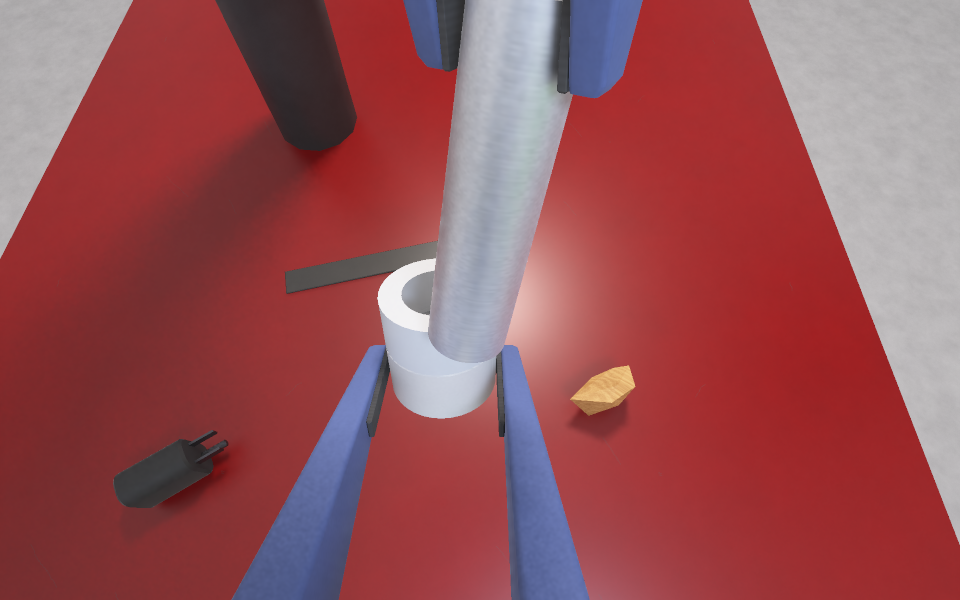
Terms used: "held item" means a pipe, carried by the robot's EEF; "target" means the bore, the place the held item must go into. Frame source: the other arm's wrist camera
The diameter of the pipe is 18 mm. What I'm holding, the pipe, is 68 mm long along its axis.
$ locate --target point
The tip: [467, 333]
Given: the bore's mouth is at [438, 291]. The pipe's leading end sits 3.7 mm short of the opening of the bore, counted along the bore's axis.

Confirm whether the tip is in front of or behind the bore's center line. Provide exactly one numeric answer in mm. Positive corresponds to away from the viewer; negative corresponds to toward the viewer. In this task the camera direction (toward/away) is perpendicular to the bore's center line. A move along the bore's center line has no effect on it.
-21.1
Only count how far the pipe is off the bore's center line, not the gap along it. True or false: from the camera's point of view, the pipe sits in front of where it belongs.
True
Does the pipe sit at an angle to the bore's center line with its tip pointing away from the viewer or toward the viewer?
away
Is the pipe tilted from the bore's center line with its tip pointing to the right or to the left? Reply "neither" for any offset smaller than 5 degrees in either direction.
left
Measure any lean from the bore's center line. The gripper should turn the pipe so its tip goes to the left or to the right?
So the tip goes to the right.
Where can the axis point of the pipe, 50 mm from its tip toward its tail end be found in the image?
[509, 115]
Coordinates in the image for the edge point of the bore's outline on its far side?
[438, 270]
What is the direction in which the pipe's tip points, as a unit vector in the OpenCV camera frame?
[-0.15, 0.74, 0.65]
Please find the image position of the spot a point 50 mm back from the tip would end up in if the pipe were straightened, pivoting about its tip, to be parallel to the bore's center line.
[462, 107]
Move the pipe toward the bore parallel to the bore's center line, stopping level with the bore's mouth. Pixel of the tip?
[467, 344]
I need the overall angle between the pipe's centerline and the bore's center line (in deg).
9 degrees
